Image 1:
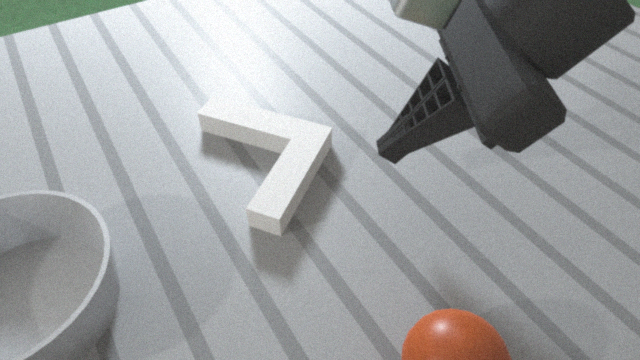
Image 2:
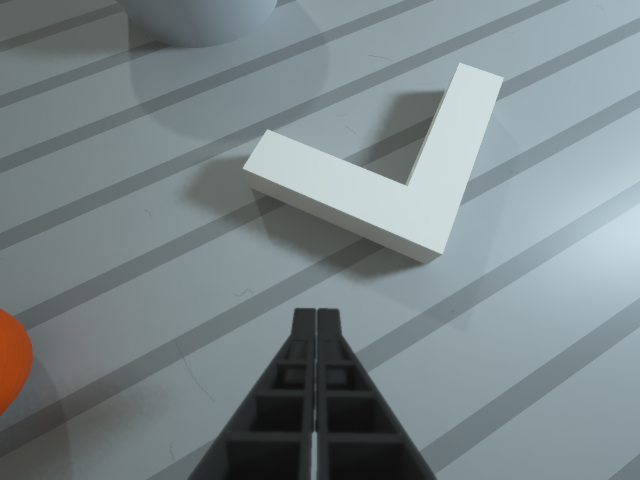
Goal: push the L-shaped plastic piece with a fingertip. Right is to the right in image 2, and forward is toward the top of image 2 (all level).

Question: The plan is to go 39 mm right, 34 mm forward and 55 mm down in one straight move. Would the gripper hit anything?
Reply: Yes
